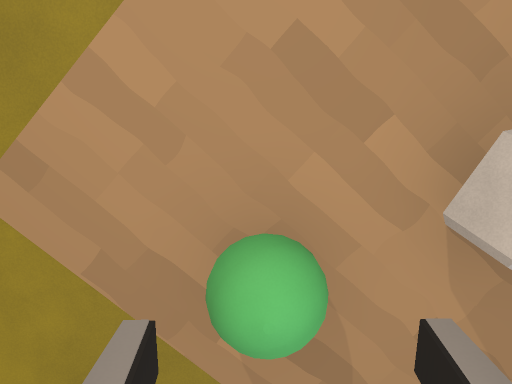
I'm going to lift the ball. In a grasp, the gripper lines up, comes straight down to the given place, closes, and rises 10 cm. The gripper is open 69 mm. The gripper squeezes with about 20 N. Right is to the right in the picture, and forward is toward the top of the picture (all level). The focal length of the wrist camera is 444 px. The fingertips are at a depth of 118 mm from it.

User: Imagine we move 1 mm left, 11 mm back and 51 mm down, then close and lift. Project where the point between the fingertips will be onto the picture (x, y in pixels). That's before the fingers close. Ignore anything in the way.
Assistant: (272, 291)

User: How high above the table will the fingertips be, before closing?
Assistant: 25 mm

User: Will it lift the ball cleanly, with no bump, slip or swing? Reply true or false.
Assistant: true

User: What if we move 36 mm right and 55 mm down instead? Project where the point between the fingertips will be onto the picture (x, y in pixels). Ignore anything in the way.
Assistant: (369, 259)

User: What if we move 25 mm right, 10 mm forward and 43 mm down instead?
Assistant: (349, 248)

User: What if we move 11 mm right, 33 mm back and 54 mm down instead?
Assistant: (302, 336)

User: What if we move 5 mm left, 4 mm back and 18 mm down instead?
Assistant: (265, 322)

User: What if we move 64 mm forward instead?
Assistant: (292, 102)
